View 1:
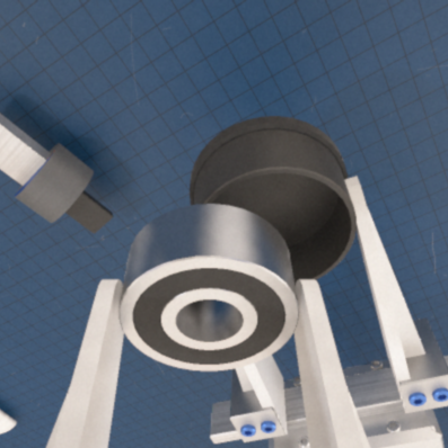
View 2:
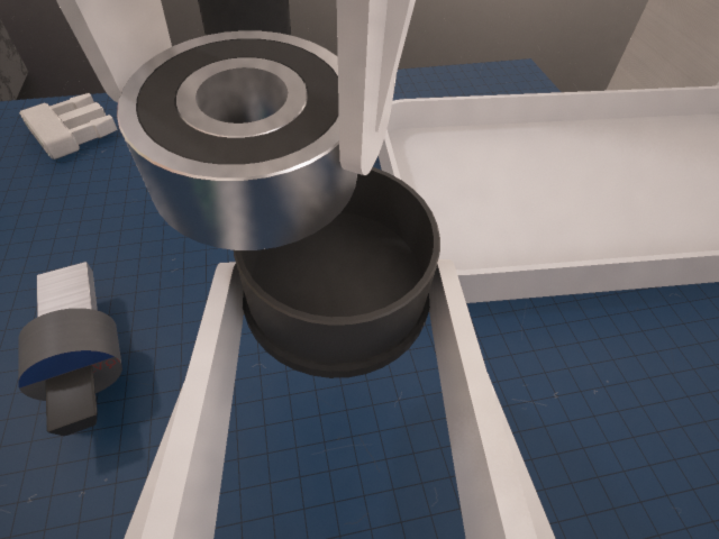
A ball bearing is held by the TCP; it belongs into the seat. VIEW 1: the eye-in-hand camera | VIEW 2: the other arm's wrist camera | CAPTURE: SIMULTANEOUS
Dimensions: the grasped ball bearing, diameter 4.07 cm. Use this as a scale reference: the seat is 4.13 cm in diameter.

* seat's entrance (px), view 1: [274, 237]
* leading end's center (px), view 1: [209, 268]
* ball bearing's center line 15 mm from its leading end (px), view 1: [209, 314]
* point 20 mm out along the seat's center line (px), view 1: [282, 291]
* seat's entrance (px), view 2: [337, 232]
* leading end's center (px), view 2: [255, 169]
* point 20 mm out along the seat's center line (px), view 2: [338, 161]
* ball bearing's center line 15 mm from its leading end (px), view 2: [244, 105]
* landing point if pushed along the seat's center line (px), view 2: [263, 208]
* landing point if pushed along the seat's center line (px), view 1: [209, 237]

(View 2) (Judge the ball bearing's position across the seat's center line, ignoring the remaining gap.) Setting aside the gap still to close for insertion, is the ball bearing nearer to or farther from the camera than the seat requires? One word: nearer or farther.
farther

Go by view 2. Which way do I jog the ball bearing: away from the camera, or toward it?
toward

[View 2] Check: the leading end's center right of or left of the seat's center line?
left

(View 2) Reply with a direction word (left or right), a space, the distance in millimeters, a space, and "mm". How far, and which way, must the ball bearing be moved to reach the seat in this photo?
right 15.6 mm
